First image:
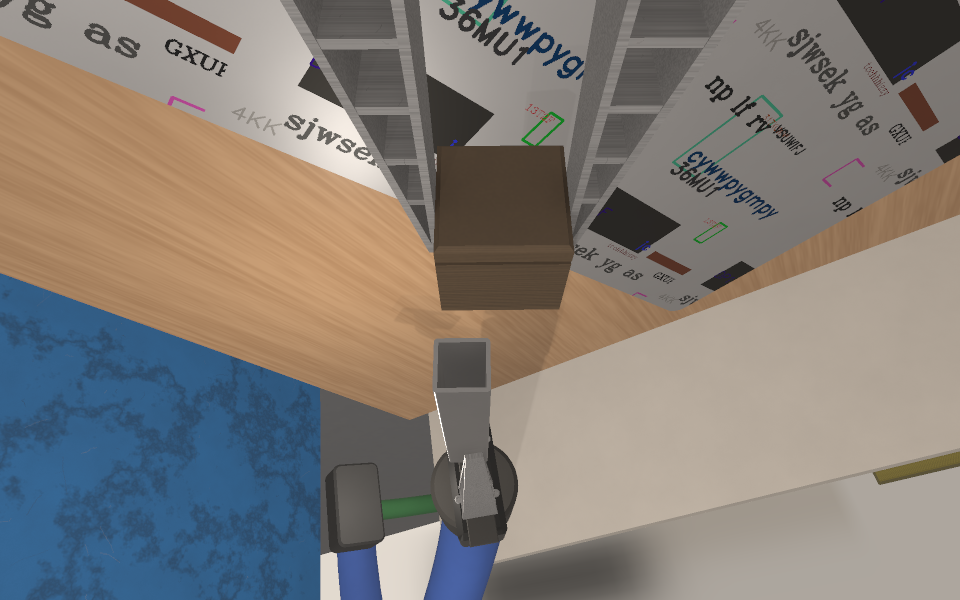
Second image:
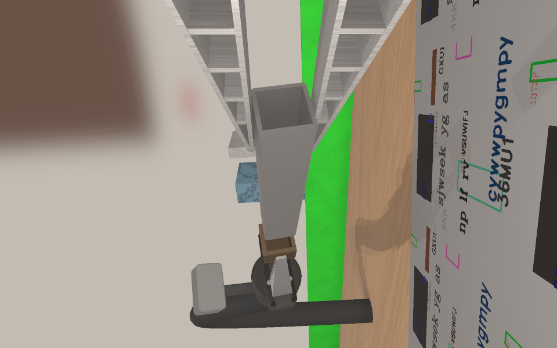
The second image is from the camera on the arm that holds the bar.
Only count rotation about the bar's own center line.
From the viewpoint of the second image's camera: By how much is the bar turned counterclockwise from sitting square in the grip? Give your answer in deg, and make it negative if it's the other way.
8.5

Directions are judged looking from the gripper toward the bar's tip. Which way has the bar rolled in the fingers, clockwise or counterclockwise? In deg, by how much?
Counterclockwise, 8.5°

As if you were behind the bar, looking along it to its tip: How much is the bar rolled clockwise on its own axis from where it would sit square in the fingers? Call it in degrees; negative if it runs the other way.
-8.5

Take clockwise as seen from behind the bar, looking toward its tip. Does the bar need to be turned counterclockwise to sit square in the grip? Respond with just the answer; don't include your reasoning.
No
